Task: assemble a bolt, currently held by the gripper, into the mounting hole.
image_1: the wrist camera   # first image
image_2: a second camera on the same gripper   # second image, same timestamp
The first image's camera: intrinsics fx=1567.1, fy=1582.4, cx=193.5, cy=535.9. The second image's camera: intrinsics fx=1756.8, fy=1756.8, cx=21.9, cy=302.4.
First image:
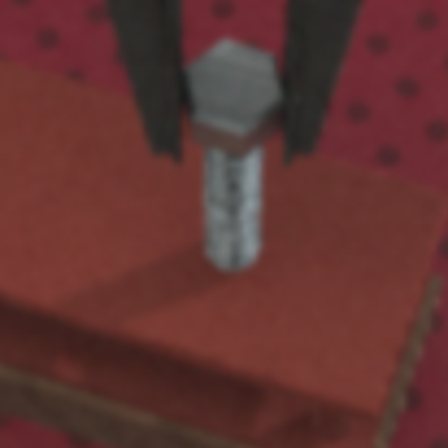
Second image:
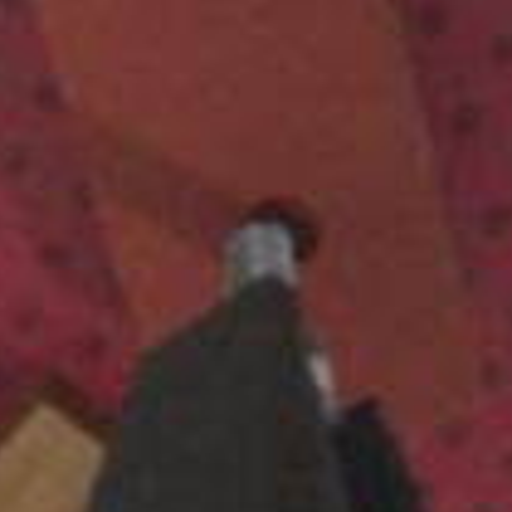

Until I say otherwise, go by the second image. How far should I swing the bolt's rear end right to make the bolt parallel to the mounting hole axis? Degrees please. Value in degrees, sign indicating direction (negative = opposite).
0

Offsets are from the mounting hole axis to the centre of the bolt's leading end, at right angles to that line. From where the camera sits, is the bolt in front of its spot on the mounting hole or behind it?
behind

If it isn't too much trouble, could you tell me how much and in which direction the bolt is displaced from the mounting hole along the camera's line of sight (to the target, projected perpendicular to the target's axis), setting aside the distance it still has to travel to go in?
1.1 mm away from the camera

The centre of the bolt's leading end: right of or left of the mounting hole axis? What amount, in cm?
Left, 0.20 cm

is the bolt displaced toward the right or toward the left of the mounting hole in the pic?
toward the left
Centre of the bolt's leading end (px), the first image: (232, 249)
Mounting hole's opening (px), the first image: (232, 237)
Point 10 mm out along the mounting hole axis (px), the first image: (232, 192)
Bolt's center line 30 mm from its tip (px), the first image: (233, 95)
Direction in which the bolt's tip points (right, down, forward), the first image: [0.02, 0.31, 0.95]
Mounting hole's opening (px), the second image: (280, 233)
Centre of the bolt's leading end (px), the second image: (259, 253)
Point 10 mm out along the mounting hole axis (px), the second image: (284, 274)
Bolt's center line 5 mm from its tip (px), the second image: (260, 273)
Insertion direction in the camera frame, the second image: [0.10, -0.38, 0.92]
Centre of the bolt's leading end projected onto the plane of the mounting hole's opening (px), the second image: (258, 247)
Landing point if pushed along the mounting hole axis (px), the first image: (232, 255)
